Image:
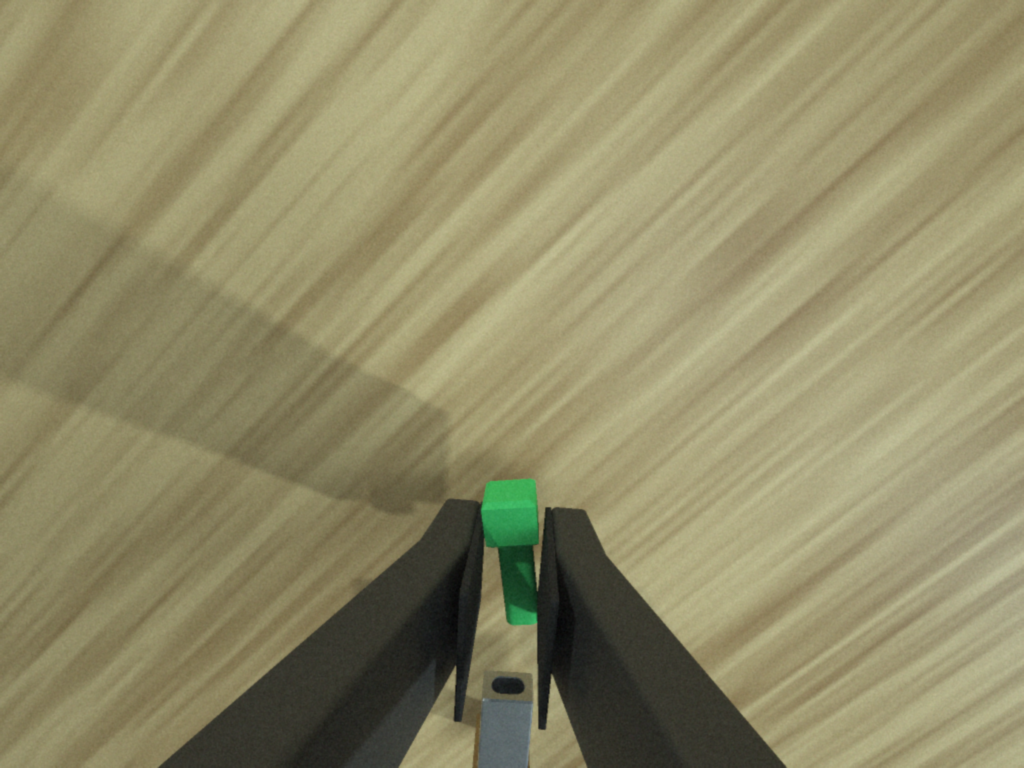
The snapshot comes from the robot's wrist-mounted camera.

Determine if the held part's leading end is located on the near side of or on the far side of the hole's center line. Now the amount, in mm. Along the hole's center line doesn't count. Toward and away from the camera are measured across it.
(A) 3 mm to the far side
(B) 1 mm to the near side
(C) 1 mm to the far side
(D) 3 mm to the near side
D
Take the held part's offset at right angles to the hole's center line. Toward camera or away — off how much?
3 mm toward the camera.
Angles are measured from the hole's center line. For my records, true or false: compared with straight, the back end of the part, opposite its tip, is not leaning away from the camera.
True
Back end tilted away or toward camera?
toward
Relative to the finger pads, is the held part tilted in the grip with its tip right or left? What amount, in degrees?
right, 9°
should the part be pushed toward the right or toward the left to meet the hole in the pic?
toward the left
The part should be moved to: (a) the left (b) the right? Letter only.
a
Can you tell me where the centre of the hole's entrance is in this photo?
[508, 685]
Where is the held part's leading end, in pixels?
[523, 618]
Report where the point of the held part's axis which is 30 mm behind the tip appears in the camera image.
[510, 497]
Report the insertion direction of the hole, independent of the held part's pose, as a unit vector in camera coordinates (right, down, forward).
[-0.07, 0.97, 0.23]
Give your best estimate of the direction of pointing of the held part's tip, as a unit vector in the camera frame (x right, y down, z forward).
[0.10, 0.95, 0.28]
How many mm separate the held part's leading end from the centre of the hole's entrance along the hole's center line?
21 mm
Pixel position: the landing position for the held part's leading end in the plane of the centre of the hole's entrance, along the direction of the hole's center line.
[516, 696]
